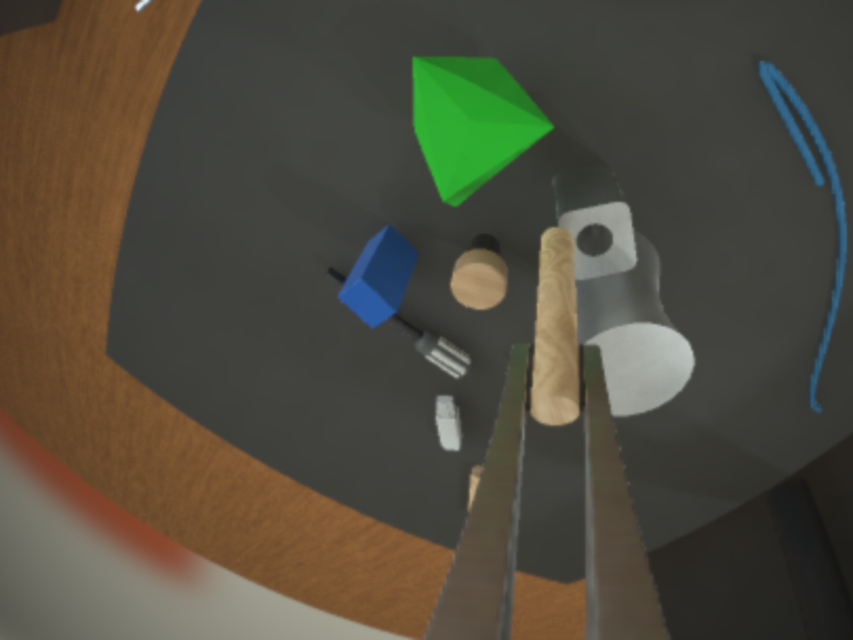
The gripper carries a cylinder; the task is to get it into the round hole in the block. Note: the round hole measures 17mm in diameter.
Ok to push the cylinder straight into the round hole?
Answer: Not yet. Tilt the cylinder's back end 4 deg right and 3 deg closer to the camera, pivoting on its tip. Move the cylinder 16.2 mm right and 9.0 mm farther from the camera. Then slide it straight in.
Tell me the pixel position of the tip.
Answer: (557, 240)
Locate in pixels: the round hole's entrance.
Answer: (594, 240)
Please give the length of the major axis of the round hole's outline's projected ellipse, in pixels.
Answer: 37 px
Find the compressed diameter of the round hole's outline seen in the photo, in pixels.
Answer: 32 px
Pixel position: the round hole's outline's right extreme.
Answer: (613, 236)
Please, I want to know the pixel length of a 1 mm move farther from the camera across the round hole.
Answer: 1.9
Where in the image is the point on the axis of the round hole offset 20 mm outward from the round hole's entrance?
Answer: (600, 263)
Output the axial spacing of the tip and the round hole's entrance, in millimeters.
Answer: 10.1 mm
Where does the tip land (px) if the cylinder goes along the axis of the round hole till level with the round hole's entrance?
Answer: (556, 229)
